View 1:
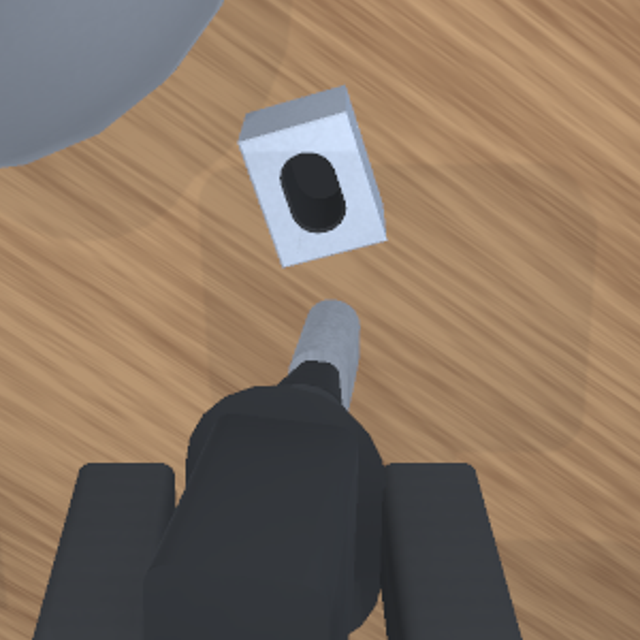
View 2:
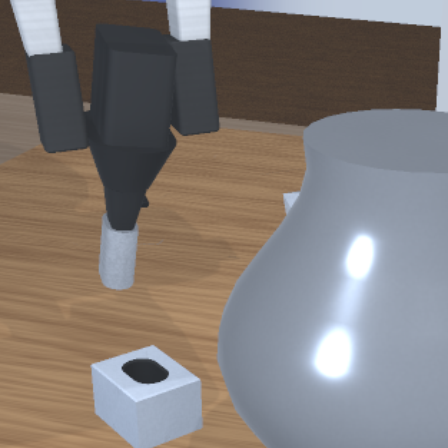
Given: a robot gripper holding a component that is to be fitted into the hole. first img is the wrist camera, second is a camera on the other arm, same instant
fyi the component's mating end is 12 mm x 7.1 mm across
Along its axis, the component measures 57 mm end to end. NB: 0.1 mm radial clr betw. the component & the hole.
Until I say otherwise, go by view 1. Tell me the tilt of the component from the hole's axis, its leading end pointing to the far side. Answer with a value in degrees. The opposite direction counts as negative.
5
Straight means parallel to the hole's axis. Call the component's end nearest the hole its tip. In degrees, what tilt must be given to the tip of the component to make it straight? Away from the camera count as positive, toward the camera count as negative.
-5°
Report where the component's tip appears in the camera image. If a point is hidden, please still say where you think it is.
(333, 339)
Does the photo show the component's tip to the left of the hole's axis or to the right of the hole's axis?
Right
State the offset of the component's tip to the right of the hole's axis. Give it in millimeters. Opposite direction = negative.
3.5
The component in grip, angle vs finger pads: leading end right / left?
Right
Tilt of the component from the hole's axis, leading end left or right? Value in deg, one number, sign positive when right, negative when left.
7
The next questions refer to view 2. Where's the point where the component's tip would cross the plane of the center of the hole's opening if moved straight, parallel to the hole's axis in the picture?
(121, 348)
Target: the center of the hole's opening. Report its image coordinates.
(145, 370)
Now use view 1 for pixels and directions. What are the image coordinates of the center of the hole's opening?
(313, 193)
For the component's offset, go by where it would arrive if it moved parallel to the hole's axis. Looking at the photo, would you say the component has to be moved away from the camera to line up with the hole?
No
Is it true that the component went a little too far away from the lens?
Yes
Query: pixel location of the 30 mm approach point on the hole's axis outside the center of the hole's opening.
(306, 296)
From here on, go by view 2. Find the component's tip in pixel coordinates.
(115, 278)
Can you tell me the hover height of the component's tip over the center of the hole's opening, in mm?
18.9 mm
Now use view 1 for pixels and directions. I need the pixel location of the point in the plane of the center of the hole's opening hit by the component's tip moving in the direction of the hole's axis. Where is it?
(333, 270)
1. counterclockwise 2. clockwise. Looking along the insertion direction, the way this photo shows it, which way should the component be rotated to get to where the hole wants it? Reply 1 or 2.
1
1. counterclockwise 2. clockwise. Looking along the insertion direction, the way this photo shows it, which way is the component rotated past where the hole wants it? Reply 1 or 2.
2
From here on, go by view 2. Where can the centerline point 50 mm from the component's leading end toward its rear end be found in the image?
(132, 72)
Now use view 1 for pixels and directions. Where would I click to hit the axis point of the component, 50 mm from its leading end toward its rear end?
(254, 625)
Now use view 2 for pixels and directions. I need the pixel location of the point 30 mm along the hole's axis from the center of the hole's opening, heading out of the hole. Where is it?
(137, 252)
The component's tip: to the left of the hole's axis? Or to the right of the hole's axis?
Left
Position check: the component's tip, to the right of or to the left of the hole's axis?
Left
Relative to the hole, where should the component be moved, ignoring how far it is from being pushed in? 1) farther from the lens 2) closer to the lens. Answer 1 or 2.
2
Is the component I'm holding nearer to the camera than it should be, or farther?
It's farther than it should be.
